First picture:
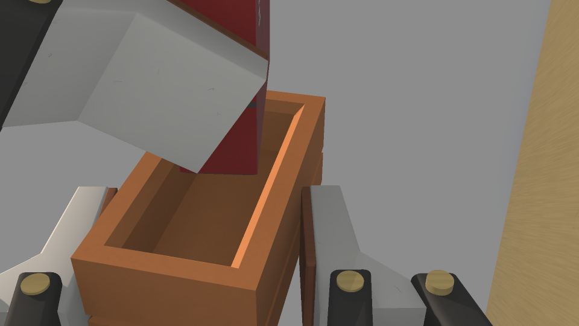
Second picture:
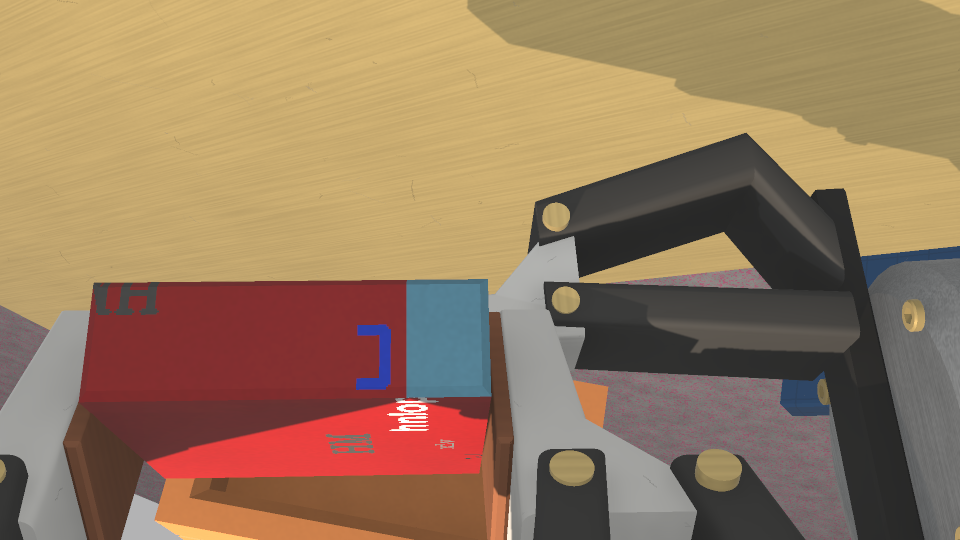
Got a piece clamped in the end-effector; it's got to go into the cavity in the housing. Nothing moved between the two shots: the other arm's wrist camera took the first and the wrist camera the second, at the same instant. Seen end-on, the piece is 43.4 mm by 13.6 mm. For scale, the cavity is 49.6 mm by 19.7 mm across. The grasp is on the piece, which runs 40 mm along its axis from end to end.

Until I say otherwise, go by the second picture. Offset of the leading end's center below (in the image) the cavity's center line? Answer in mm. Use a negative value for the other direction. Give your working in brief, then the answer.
Leading end at (325, 429), cavity at (388, 451)
Gap along the axis ≈ 6.4 mm
Pushed straight in, it lands at (329, 440)
Its miss has a component of 10.4 px toward the top of the picture
Scale that way ≈ 6.7 px/mm
Offset = 10.4 / 6.7 = 1.6 mm
So: -1.6
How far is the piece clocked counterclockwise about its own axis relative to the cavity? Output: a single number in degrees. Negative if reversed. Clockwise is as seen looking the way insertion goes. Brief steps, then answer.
Across its leading end, its midline runs from (177, 432) to (471, 427)
Matched to the cavity, that would run from (182, 404) to (468, 456)
So it's rolled about 11° counterclockwise
So: +11
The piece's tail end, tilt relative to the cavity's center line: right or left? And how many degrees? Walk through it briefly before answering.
Leading end at (325, 429)
30 mm back along its center line: (299, 365)
If it were straight, that would be at (301, 368)
The difference has a component of 1.7 px left
At about 8.64 px/mm, that's 1.7 / 8.64 = 0.2 mm
Its tail end leans asin(0.2 / 30) = 0° that way
So: 0 degrees
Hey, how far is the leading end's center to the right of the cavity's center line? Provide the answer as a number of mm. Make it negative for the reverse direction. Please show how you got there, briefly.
Leading end at (325, 429), cavity at (388, 451)
Gap along the axis ≈ 6.4 mm
Pushed straight in, it lands at (329, 440)
Its miss has a component of 59.8 px left
Scale that way ≈ 6.79 px/mm
Offset = 59.8 / 6.79 = 8.8 mm
So: -8.8
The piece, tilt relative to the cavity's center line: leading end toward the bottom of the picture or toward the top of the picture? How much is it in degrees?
1 degree down
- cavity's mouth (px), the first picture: (219, 164)
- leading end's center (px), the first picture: (231, 113)
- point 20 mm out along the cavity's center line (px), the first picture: (213, 74)
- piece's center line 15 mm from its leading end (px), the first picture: (228, 45)
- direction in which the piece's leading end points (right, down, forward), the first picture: [-0.02, 0.81, 0.58]
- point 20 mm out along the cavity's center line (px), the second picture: (382, 417)
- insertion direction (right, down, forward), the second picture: [-0.04, 0.38, 0.93]
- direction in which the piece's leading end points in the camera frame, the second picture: [-0.03, 0.39, 0.92]
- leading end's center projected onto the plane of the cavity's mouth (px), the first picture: (232, 139)
